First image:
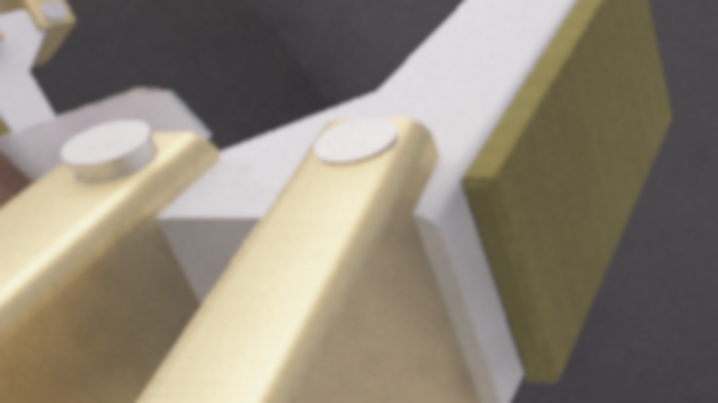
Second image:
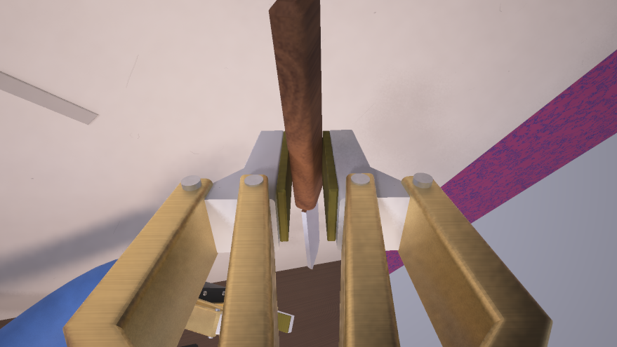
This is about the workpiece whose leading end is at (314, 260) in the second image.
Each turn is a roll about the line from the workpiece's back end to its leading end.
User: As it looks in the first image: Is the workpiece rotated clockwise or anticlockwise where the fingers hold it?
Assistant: anticlockwise
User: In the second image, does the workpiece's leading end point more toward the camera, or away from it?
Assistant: away
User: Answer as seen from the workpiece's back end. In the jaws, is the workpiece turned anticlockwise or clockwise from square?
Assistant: clockwise
